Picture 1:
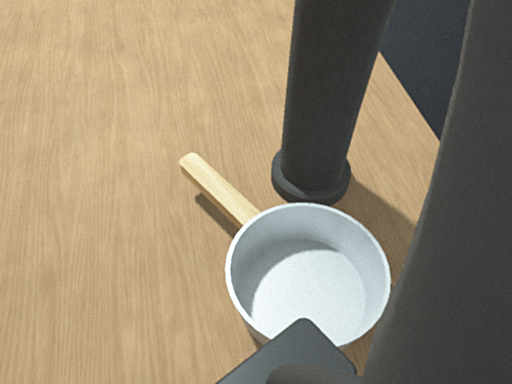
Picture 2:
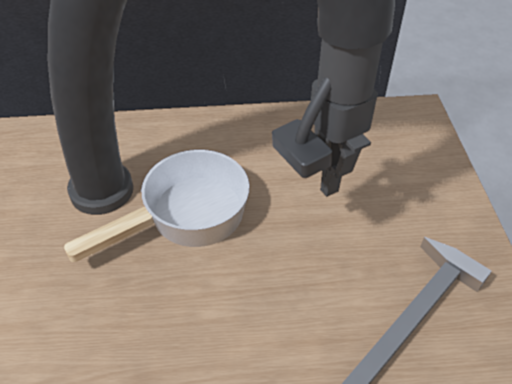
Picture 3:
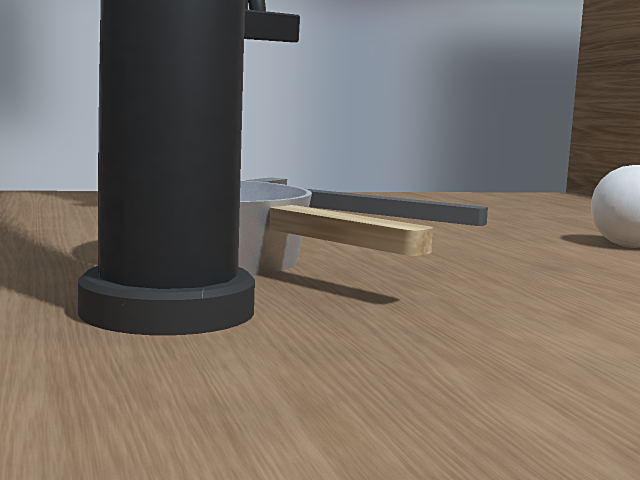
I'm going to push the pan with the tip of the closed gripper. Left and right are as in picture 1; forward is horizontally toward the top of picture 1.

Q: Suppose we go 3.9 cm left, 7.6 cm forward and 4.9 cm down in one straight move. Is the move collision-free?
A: Yes
